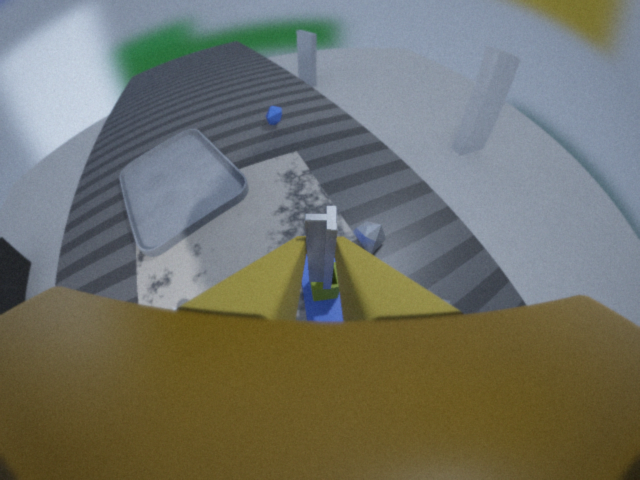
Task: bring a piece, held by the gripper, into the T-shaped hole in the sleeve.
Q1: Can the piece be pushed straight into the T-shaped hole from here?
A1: Not yet. Twist the piece 9 degrees counterclockwise, as seen from its top. Move the piece 4 mm right and 7 mm away from the camera. Then guide it straight in.
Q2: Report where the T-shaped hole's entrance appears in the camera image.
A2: (324, 275)
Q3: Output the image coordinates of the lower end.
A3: (320, 279)
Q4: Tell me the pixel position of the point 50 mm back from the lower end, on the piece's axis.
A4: (320, 245)
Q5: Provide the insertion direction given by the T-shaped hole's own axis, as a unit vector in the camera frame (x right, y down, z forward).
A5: [-0.01, 0.56, 0.83]
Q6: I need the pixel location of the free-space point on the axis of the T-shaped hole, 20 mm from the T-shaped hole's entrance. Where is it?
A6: (325, 264)
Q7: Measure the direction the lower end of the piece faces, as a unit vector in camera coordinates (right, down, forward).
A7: [-0.01, 0.56, 0.83]
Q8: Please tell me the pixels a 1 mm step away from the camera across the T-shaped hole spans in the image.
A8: 1.1
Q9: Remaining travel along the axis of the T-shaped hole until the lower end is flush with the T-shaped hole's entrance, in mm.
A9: 7 mm
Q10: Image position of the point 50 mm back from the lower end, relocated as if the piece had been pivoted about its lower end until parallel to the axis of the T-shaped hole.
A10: (320, 245)
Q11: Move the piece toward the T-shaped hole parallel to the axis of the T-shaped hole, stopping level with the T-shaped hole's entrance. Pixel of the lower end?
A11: (320, 283)
